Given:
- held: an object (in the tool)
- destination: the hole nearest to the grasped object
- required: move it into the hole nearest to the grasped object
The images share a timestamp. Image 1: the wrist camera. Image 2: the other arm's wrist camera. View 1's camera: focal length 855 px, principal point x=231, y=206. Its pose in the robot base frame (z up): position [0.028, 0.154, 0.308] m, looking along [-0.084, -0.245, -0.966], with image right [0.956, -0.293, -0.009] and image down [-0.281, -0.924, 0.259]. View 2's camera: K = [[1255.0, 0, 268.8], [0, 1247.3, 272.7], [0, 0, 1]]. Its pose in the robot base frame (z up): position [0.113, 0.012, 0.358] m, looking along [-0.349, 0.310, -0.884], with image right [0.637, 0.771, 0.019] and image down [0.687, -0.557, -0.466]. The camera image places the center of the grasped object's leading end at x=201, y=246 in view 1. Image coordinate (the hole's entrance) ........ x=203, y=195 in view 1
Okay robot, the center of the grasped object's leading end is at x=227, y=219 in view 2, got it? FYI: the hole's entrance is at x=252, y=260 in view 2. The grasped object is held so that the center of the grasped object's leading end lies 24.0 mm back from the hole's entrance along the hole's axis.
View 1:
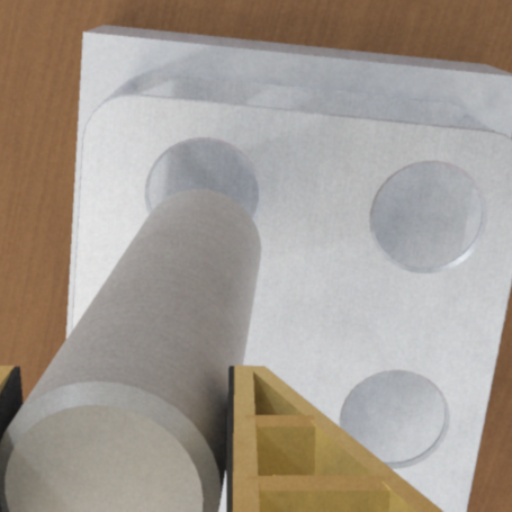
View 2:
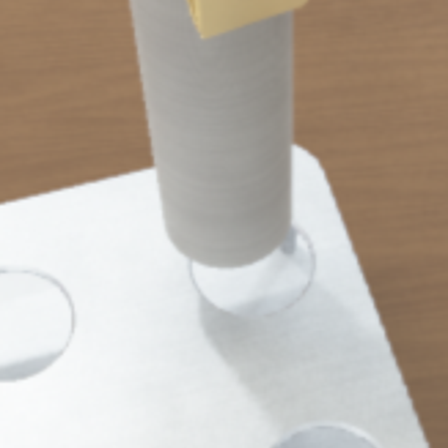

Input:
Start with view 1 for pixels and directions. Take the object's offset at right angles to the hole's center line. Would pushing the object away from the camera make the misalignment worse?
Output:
Yes
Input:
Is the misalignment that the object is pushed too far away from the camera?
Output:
Yes
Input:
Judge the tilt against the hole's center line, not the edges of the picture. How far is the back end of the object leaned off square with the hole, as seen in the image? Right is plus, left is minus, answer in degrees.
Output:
-4°
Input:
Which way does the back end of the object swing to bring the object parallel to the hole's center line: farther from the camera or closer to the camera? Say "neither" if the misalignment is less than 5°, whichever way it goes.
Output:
neither
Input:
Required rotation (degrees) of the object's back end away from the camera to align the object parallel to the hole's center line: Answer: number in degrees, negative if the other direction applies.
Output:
-1
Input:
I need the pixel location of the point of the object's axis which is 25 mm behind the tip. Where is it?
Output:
x=186, y=282
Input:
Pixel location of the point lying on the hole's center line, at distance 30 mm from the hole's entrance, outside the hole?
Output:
x=198, y=228
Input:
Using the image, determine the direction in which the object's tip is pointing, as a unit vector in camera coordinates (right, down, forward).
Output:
[0.09, -0.26, 0.96]
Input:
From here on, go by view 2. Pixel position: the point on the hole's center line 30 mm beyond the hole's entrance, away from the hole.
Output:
x=252, y=195
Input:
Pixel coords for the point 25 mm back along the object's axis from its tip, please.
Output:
x=223, y=151
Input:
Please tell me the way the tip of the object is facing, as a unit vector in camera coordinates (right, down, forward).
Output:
[0.01, 0.53, 0.85]
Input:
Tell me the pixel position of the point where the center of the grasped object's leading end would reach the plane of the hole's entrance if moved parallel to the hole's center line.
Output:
x=229, y=270
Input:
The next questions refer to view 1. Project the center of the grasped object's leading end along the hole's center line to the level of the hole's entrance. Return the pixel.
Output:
x=205, y=218
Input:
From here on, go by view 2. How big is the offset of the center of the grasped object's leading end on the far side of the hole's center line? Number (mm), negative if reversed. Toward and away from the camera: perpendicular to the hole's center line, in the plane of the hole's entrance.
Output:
-2.6
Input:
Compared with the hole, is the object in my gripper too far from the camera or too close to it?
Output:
It's too close to the camera.
